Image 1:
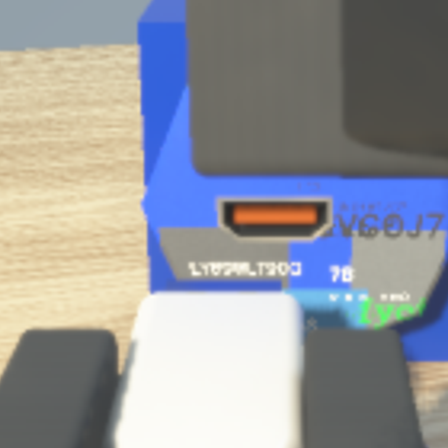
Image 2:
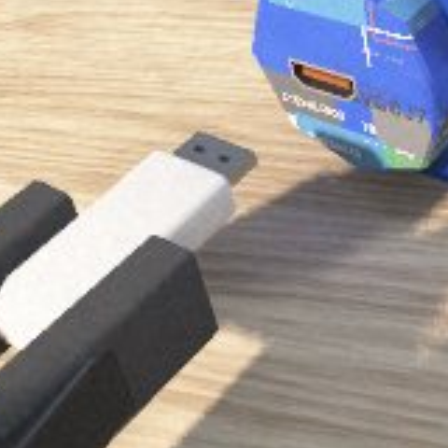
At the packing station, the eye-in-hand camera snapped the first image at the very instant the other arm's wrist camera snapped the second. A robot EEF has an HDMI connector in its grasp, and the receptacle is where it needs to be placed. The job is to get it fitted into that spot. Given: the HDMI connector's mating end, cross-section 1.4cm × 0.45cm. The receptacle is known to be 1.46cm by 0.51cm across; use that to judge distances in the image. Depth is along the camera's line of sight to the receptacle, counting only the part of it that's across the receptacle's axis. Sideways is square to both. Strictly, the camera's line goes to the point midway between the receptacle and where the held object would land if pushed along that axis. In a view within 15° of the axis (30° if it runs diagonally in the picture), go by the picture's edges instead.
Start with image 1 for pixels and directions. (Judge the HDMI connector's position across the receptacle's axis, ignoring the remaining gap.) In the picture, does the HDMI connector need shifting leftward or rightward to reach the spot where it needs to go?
It needs shifting rightward.
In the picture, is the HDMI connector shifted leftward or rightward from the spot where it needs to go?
It's shifted leftward.
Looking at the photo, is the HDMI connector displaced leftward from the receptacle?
Yes
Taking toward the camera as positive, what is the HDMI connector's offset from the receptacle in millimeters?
-3.6 mm
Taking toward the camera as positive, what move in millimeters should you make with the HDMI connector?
3.6 mm
